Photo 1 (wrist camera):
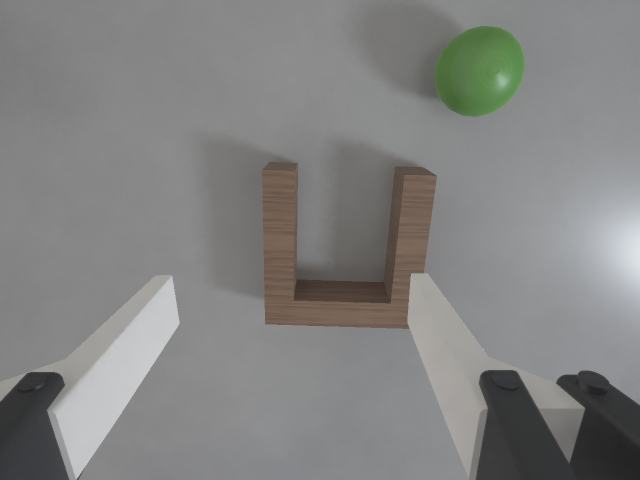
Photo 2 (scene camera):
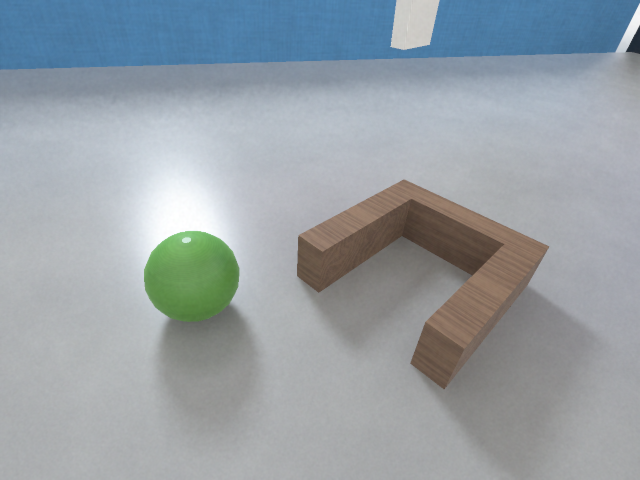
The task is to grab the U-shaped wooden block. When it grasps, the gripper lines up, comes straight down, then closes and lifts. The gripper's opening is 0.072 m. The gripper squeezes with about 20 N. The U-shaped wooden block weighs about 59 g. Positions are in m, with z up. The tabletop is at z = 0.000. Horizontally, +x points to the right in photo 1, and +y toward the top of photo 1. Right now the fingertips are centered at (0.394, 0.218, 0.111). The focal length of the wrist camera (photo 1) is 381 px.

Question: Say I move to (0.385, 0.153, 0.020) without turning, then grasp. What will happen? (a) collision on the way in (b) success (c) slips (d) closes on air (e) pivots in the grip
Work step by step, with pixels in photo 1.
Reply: Open fingertips: (230, 322) and (352, 322)
Their height above the table: 0.020 m
Way in: a finger hits the U-shaped wooden block at (353, 315).
Answer: a
